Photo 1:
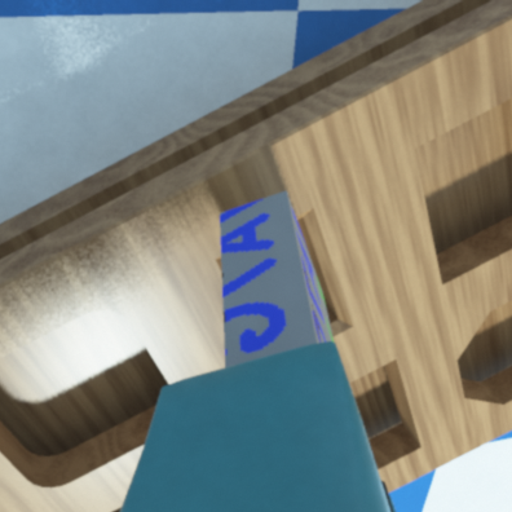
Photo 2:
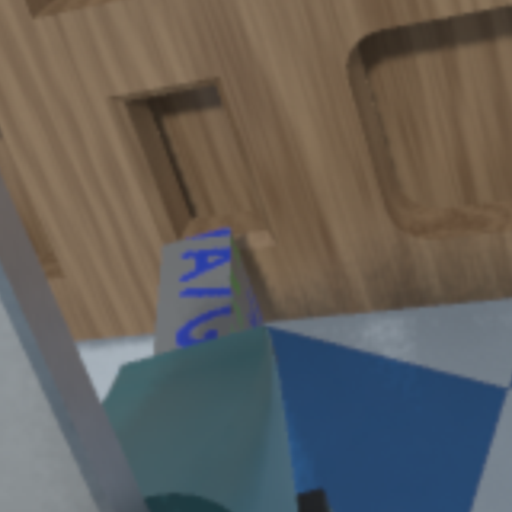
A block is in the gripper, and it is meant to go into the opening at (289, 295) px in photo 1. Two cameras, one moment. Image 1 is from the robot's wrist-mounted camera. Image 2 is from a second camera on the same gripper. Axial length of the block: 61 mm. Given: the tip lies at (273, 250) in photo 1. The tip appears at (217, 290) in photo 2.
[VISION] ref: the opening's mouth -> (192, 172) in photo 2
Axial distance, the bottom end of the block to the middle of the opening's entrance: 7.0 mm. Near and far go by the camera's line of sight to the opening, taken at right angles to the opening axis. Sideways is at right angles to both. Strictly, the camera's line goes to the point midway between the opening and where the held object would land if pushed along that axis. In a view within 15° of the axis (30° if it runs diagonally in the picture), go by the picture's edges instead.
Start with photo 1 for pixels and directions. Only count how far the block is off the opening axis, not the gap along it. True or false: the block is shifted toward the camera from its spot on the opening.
True
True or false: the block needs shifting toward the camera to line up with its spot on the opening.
False
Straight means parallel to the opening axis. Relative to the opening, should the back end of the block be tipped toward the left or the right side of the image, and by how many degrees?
Toward the right side, 17.3 degrees
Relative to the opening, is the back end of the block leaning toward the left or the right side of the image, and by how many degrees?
Toward the left side, 17.3 degrees
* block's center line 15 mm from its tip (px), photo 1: (284, 326)
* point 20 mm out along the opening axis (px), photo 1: (348, 373)
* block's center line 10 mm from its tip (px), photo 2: (217, 332)
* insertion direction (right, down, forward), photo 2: [0.27, -0.51, 0.82]
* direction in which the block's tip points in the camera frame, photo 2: [-0.02, -0.43, 0.90]
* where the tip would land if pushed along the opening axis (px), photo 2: (232, 260)
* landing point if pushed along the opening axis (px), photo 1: (255, 229)
